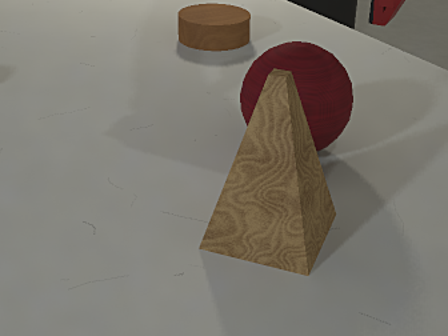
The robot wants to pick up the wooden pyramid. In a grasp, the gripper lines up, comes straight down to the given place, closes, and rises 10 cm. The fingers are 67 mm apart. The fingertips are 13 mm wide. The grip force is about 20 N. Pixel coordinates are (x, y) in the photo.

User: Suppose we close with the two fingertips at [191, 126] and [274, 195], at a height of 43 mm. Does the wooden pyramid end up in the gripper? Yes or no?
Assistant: No
